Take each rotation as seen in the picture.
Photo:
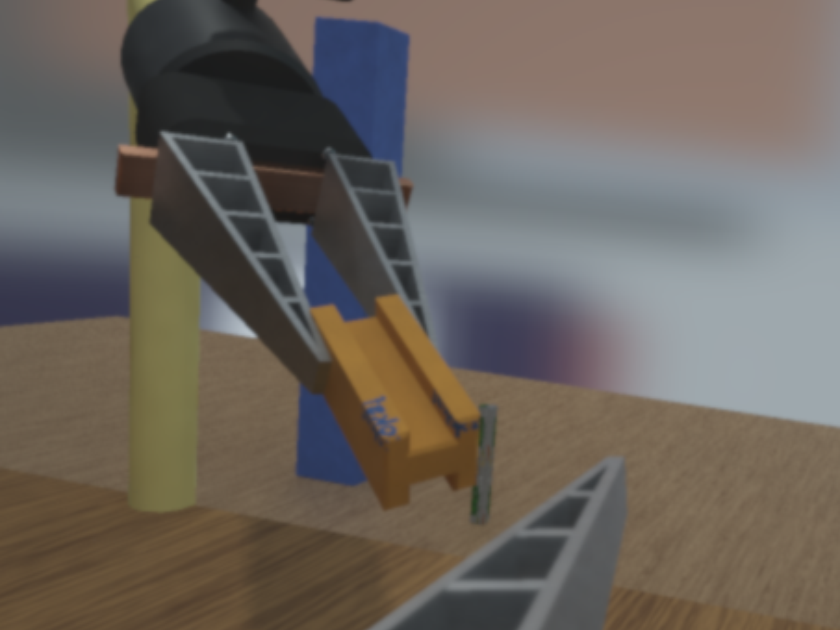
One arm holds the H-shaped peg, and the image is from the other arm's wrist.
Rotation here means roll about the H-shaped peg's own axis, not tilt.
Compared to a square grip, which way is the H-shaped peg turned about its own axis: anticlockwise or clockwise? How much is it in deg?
12.5° anticlockwise
